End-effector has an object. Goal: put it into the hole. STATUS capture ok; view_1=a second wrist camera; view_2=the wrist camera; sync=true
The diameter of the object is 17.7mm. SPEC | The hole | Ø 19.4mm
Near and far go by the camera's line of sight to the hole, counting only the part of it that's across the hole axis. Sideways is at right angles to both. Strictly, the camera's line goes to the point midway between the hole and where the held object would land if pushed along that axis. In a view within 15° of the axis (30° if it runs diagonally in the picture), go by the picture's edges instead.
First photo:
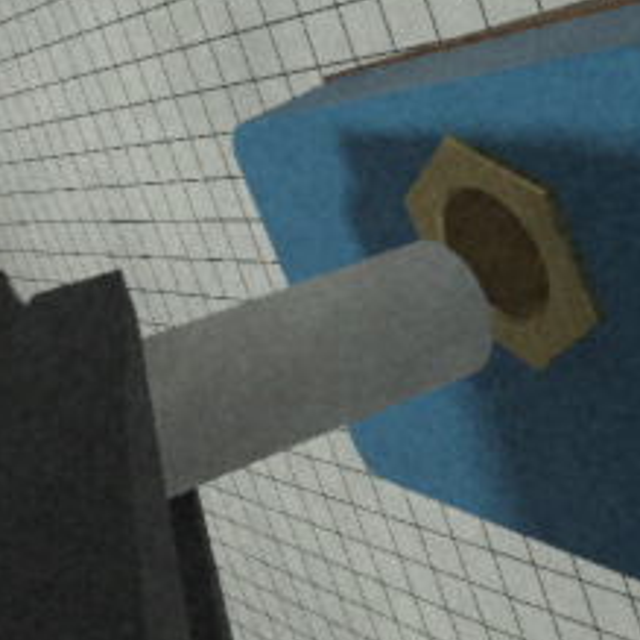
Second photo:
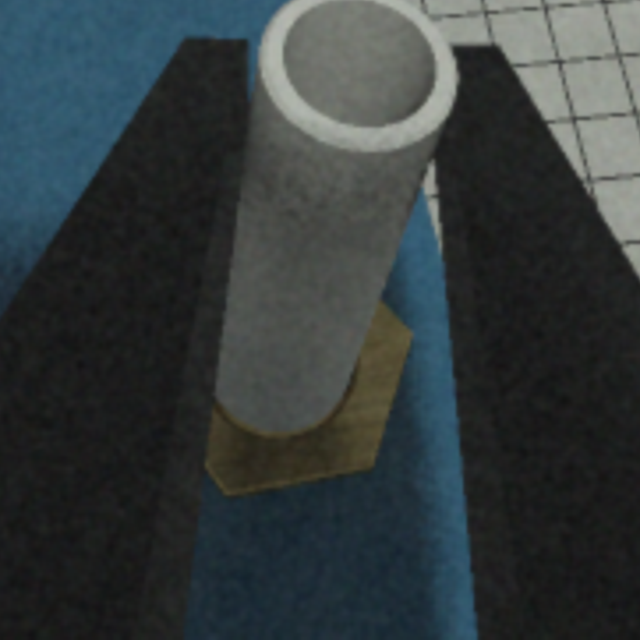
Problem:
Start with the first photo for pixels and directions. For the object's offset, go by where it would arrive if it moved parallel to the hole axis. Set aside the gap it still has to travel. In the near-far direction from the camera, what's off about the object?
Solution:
It's too near the camera.

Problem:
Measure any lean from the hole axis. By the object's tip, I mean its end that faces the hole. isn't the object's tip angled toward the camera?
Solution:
no

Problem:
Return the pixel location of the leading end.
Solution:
(443, 306)

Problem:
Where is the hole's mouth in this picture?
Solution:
(489, 255)

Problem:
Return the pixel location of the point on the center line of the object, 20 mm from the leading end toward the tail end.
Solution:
(312, 356)

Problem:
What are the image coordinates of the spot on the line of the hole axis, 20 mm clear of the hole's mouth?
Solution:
(374, 319)

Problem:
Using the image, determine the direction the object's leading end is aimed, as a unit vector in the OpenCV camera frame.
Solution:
[0.90, -0.25, 0.34]

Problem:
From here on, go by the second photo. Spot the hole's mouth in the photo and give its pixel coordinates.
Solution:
(279, 356)

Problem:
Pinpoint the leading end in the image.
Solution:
(277, 353)

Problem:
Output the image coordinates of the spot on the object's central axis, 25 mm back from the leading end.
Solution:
(307, 247)

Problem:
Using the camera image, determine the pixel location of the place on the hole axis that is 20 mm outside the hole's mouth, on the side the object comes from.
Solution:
(275, 279)

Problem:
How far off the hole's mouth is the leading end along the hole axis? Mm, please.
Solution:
13.2 mm

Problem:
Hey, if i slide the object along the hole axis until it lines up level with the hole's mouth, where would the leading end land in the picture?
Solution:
(279, 402)

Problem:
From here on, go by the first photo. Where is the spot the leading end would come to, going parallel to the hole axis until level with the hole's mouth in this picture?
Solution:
(520, 262)
